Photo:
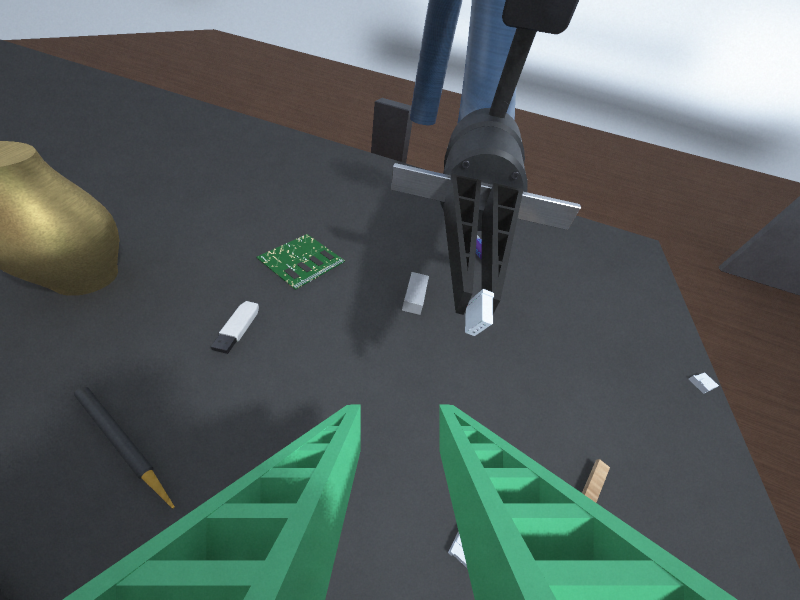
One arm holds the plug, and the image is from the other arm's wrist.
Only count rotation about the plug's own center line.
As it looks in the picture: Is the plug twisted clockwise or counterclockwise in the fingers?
Clockwise
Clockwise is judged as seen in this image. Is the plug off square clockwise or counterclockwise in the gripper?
Clockwise
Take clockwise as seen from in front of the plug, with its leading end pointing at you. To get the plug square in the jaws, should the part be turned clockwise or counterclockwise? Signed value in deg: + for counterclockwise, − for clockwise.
17
